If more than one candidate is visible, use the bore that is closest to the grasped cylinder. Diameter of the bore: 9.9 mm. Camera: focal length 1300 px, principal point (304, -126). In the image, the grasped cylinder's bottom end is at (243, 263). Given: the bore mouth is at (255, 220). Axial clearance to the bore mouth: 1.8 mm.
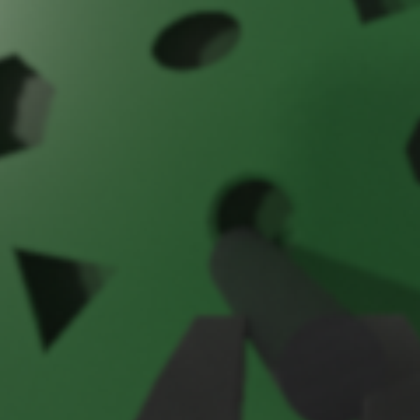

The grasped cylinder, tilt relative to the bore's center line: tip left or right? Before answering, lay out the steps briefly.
Tip at (243, 263)
50 mm back along its center line: (311, 345)
If it were straight, that would be at (218, 342)
The difference has a component of 93.2 px right
At about 11.98 px/mm, that's 93.2 / 11.98 = 7.8 mm
Its back end leans asin(7.8 / 50) = 9° that way, so its tip points left
=> Left
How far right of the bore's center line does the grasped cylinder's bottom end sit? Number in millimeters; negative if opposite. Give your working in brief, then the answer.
Tip at (243, 263), bore at (255, 220)
Gap along the axis ≈ 1.8 mm
Pushed straight in, it lands at (243, 261)
Its miss has a component of 11.1 px left
Scale that way ≈ 8.14 px/mm
Offset = 11.1 / 8.14 = 1.4 mm
=> -1.4
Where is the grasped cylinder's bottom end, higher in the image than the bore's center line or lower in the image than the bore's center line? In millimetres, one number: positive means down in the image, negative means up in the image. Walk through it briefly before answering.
Tip at (243, 263), bore at (255, 220)
Gap along the axis ≈ 1.8 mm
Pushed straight in, it lands at (243, 261)
Its miss has a component of 41.6 px down in the image
Scale that way ≈ 8.4 px/mm
Offset = 41.6 / 8.4 = 5.0 mm
=> 5.0
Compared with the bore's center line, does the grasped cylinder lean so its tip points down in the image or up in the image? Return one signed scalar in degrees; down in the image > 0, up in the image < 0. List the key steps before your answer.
Tip at (243, 263)
50 mm back along its center line: (311, 345)
If it were straight, that would be at (218, 342)
The difference has a component of 3.9 px down in the image
At about 12.53 px/mm, that's 3.9 / 12.53 = 0.3 mm
Its back end leans asin(0.3 / 50) = 0° that way
=> 0
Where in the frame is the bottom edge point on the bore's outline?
(254, 261)
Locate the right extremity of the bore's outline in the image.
(295, 220)
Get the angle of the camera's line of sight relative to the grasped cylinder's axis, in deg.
10°
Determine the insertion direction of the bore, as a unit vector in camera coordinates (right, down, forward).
[0.00, 0.16, 0.99]
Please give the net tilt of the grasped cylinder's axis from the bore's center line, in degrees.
9°
